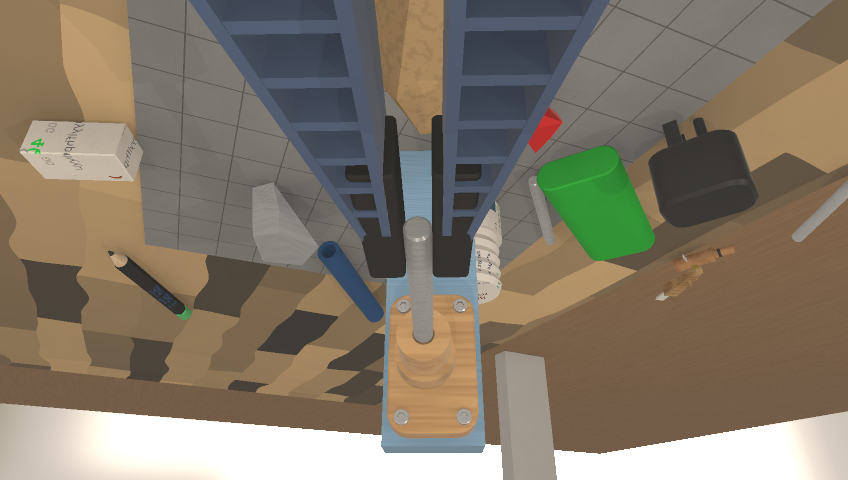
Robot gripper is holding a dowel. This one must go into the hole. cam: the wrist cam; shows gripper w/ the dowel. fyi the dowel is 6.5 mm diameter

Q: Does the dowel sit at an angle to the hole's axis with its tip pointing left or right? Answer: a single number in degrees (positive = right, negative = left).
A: 0
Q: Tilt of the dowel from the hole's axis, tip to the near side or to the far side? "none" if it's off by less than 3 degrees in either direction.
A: none
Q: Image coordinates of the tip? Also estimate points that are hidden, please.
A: (423, 333)
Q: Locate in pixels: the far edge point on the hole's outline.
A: (422, 323)
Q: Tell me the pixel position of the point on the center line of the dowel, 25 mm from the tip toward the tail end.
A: (421, 305)
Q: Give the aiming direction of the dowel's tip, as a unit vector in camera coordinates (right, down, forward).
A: [0.02, 0.48, 0.88]
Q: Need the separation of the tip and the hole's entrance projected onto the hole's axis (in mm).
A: 0.5
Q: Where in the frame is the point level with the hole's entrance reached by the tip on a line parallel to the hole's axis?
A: (423, 334)
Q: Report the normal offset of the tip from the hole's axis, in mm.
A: 0.2
